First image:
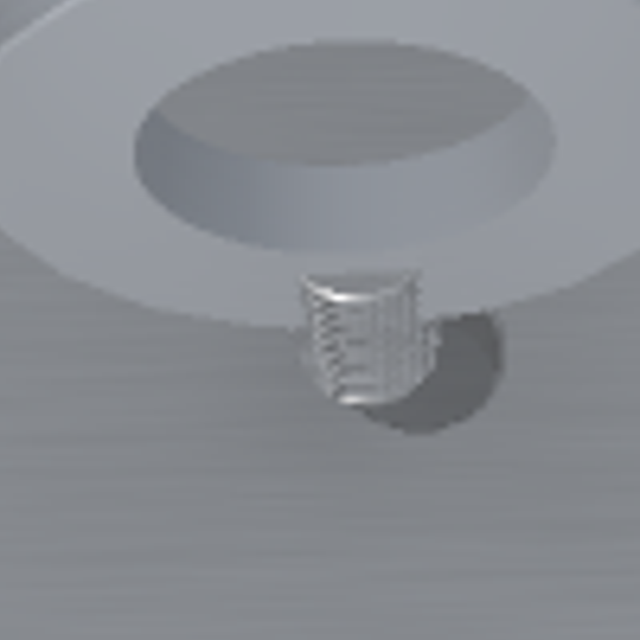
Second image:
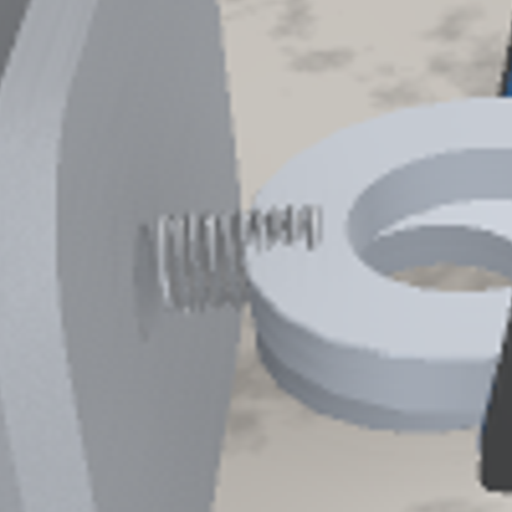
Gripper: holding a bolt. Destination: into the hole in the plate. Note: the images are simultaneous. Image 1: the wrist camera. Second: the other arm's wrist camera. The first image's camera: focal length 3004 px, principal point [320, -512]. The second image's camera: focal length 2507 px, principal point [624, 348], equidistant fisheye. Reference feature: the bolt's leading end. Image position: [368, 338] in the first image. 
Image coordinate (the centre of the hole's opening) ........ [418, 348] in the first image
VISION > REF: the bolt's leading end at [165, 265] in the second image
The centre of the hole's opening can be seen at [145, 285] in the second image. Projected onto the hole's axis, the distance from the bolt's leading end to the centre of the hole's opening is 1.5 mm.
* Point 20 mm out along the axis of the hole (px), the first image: [418, 194]
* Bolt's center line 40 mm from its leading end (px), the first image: [332, 13]
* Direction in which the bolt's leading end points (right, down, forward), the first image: [0.06, 0.67, 0.74]
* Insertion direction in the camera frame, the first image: [0.02, 0.68, 0.73]
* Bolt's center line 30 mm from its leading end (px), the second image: [481, 243]
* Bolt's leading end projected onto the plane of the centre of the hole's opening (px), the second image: [150, 265]
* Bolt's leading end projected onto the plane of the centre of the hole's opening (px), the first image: [368, 349]
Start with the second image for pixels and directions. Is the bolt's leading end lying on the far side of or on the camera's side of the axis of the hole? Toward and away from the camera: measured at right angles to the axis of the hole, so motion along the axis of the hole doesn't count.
Far side
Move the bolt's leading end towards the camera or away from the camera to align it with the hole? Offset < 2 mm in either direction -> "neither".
Towards
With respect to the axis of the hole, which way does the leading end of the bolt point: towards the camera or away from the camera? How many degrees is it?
Towards, 1°
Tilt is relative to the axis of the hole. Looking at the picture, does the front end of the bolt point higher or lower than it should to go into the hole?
lower
